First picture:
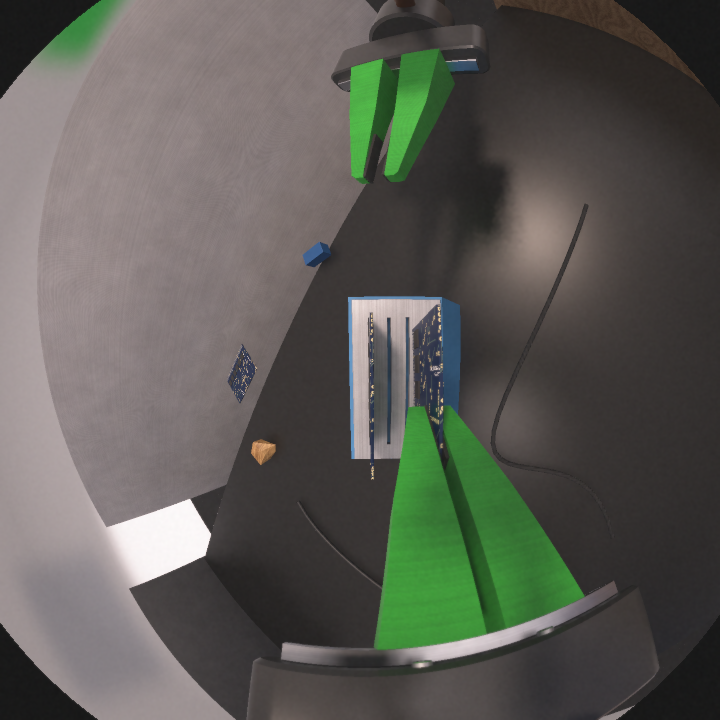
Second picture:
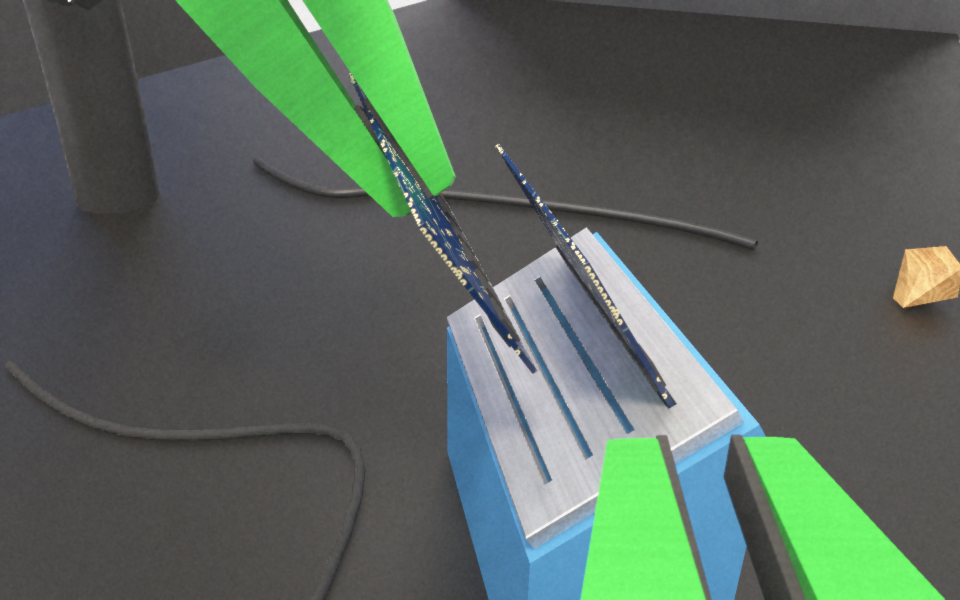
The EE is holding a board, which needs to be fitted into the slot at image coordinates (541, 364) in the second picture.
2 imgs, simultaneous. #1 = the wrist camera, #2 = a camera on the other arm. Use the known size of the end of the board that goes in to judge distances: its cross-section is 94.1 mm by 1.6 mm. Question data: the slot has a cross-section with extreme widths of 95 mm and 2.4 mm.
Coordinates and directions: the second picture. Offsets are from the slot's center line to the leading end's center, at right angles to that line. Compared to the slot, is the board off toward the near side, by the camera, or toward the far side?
Toward the far side, 8.1 mm.
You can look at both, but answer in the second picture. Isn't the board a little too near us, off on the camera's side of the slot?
No
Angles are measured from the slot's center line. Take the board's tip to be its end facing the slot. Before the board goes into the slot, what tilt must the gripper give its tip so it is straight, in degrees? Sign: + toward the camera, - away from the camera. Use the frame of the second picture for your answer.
+9°
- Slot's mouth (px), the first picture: [407, 383]
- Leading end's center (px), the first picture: [414, 406]
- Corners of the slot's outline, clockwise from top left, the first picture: [405, 319], [409, 319], [407, 442], [404, 442]
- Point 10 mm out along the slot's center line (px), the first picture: [409, 386]
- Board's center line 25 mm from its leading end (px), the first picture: [423, 411]
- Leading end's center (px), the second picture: [484, 276]
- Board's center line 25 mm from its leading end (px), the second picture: [444, 222]
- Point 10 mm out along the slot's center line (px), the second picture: [527, 344]
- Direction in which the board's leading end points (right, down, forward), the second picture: [0.47, 0.61, 0.64]
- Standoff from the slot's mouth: 34.8 mm
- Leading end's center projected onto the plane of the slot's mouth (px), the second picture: [536, 350]
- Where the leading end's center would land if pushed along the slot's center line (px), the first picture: [406, 394]
